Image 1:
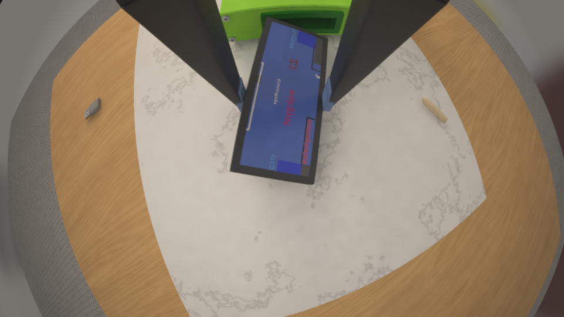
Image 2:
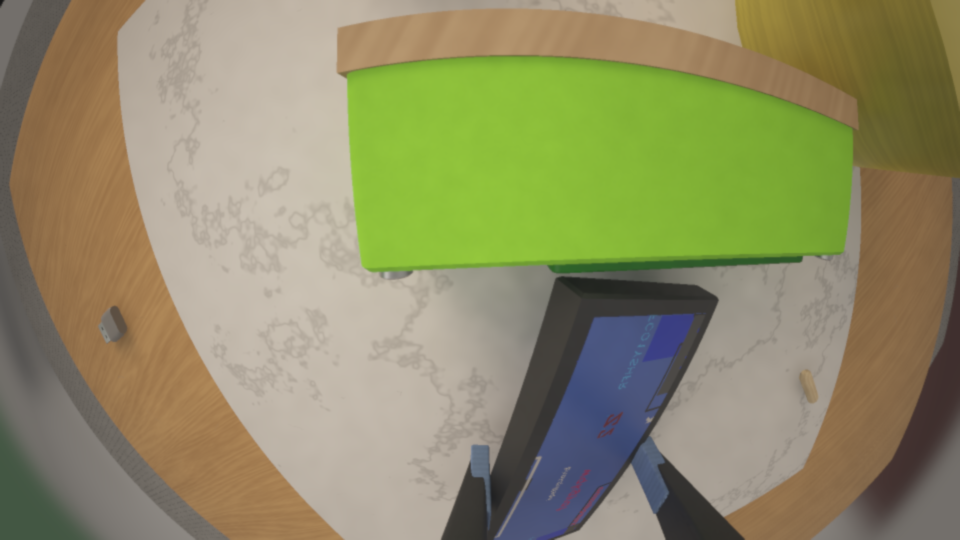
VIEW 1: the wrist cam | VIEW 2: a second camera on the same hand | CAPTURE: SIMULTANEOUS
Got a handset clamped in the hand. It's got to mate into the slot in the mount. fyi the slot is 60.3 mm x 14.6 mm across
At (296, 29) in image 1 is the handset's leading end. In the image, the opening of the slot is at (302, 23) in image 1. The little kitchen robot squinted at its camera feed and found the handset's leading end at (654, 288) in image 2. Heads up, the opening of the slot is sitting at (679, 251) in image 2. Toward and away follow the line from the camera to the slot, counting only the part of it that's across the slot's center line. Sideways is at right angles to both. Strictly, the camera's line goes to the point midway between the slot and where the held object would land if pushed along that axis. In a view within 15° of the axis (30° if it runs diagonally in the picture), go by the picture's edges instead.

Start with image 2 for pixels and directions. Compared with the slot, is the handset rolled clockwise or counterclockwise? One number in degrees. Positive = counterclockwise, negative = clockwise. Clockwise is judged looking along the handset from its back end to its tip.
-20
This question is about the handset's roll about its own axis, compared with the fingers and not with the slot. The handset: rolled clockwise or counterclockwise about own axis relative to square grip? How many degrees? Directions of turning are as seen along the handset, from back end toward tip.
20° clockwise
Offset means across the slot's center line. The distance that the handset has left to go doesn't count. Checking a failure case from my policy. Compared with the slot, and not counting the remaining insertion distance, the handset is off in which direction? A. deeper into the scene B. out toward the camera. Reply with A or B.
B
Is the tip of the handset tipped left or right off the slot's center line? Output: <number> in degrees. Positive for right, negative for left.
13
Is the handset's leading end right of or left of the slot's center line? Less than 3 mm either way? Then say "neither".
Left
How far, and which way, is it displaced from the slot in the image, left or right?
5.3 mm left
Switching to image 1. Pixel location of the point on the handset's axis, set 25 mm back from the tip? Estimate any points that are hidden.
(293, 50)
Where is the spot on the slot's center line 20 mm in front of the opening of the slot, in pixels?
(306, 38)
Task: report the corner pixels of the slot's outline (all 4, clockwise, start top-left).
(268, 19), (336, 18), (333, 29), (269, 31)
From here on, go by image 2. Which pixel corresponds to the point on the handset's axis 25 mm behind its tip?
(621, 370)
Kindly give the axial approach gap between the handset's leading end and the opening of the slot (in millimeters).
9.1
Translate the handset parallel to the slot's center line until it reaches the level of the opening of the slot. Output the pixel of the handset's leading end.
(658, 252)
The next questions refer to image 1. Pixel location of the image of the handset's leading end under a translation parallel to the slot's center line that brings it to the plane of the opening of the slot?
(295, 23)
